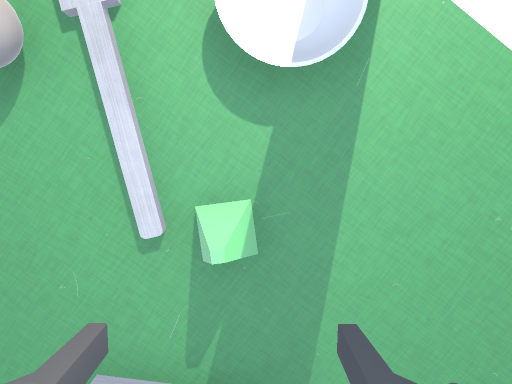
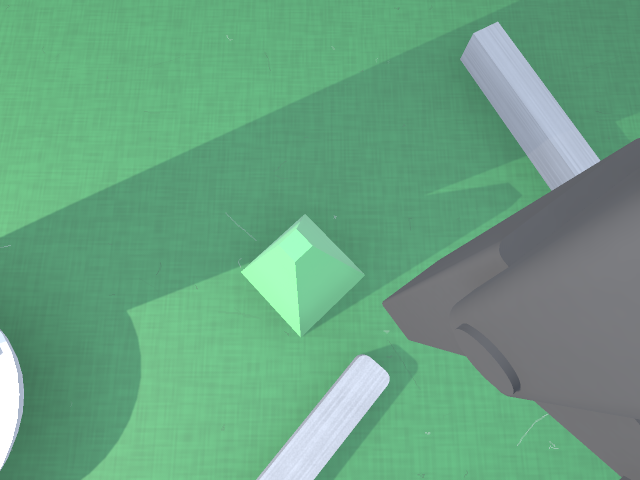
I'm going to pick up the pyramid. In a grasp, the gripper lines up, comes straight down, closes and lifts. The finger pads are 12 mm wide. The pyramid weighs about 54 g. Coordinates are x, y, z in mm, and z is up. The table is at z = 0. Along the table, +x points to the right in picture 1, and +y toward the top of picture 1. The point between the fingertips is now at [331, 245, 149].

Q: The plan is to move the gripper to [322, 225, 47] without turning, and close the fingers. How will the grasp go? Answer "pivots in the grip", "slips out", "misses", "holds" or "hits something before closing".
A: misses

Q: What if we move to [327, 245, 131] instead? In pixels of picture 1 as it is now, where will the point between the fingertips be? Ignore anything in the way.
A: [217, 313]
